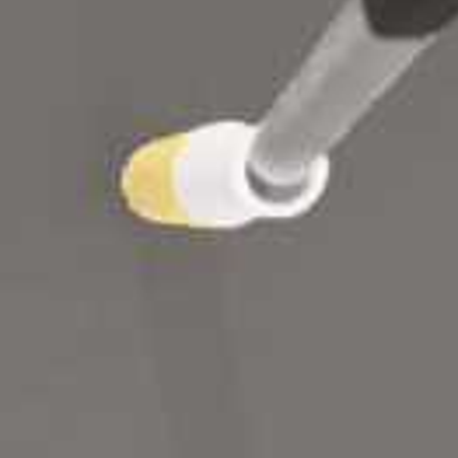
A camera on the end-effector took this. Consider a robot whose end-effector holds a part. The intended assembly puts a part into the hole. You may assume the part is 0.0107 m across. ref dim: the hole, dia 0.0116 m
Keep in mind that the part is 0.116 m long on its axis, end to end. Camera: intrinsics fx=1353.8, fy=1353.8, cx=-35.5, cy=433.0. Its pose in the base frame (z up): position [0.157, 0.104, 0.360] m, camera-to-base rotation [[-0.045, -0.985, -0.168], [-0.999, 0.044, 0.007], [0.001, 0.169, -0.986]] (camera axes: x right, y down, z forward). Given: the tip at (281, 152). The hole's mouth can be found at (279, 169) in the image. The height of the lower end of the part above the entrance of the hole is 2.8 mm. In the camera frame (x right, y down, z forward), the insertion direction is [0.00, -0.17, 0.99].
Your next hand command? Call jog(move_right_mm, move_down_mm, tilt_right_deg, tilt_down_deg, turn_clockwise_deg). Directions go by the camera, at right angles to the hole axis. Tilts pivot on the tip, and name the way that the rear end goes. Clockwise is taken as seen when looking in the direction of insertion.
jog(0.5, 2.6, -1, 15, 0)
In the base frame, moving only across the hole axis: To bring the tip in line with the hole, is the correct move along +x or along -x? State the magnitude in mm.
2.6 mm -x
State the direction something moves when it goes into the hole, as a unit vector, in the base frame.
[0.00, 0.00, -1.00]
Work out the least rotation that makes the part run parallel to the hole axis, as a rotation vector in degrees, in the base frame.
[-2, -15, 0]
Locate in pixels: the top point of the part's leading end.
(280, 120)
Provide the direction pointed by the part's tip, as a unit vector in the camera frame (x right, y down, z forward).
[-0.02, 0.10, 0.99]
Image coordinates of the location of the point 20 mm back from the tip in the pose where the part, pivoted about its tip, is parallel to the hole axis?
(312, 147)
